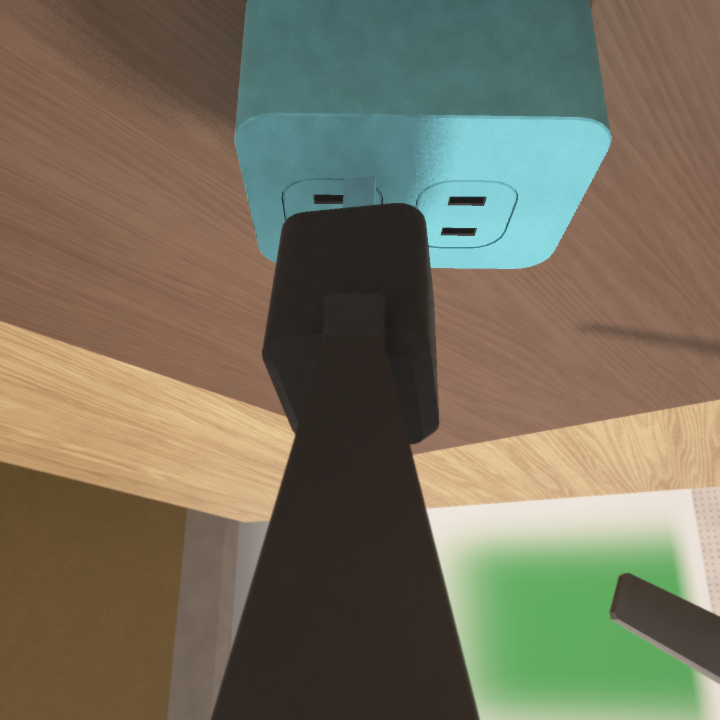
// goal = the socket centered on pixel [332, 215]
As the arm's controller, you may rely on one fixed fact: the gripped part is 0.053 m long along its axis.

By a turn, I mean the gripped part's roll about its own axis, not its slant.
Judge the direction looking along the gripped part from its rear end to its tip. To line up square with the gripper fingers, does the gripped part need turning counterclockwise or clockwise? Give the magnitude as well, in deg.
10° clockwise
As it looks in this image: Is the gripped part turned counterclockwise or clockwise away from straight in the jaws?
Counterclockwise
